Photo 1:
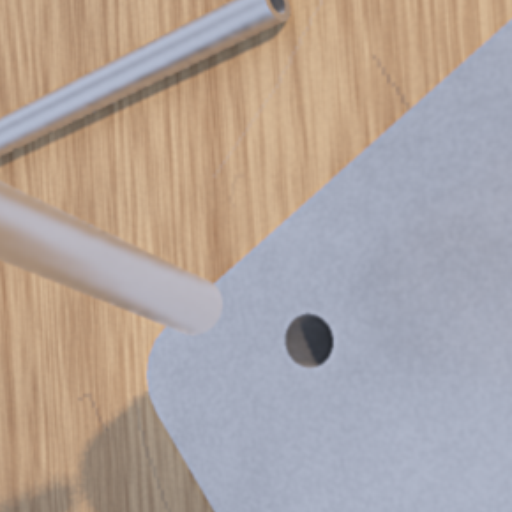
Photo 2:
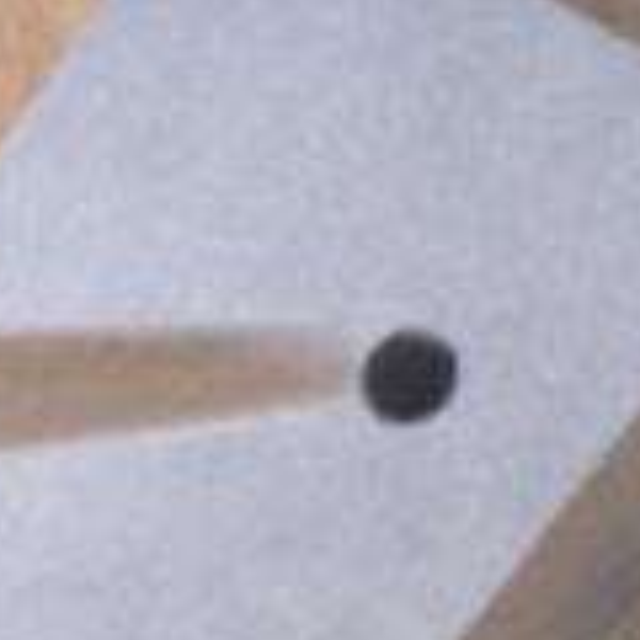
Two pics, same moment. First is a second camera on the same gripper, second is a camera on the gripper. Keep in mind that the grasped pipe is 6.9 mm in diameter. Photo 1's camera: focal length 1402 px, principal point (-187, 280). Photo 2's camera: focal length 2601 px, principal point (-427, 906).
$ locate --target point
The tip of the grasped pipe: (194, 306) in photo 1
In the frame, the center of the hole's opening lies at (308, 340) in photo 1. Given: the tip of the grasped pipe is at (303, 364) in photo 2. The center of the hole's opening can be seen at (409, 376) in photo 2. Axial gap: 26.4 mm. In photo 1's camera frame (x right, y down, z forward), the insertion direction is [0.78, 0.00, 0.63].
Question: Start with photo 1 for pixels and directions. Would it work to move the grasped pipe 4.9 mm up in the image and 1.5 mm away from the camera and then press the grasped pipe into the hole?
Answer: No. That move goes the wrong way. Tilt the grasped pipe's rear end 11 deg down in the image and 12 deg away from the camera, pivoting on its tip. Move the grasped pipe 4.9 mm down in the image and 1.5 mm away from the camera. Then slide it straight in.

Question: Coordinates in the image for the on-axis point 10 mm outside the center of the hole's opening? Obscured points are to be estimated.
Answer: (265, 343)

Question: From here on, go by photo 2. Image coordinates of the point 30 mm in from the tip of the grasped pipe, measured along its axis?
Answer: (75, 387)

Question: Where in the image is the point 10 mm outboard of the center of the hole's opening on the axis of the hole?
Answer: (372, 344)

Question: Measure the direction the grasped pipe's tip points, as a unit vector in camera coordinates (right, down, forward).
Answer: [0.63, -0.20, 0.75]

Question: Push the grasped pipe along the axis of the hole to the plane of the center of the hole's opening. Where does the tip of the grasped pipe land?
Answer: (409, 445)

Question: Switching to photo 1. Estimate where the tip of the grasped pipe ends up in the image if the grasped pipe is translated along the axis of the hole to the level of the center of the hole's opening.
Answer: (317, 303)

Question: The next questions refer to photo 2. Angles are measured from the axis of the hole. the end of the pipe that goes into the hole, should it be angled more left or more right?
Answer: left
